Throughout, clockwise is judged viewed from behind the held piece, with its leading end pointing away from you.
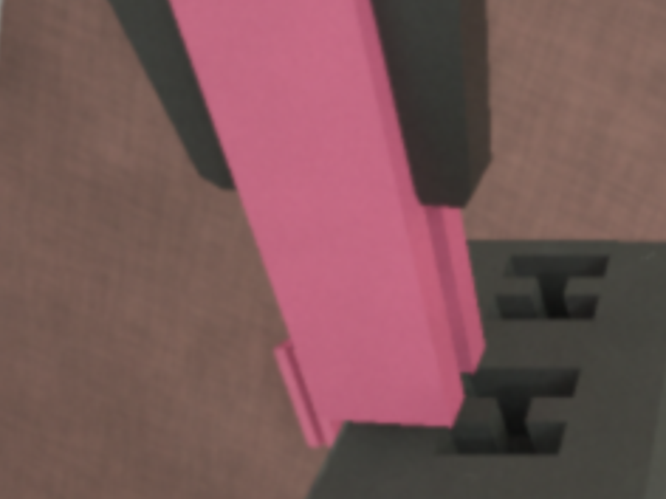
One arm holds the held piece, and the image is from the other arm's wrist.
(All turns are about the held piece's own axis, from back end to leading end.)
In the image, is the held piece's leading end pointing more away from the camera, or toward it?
Away
